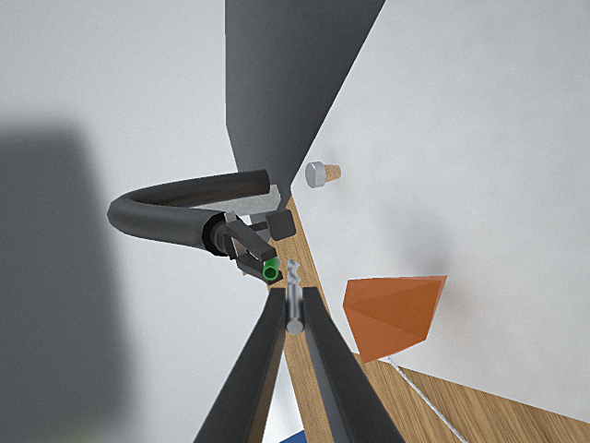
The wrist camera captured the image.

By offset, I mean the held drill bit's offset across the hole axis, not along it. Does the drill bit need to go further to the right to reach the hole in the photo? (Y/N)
N

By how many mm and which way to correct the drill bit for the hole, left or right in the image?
18.8 mm left

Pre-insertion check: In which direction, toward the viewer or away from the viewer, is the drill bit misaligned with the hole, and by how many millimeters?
Toward the viewer, 21.1 mm
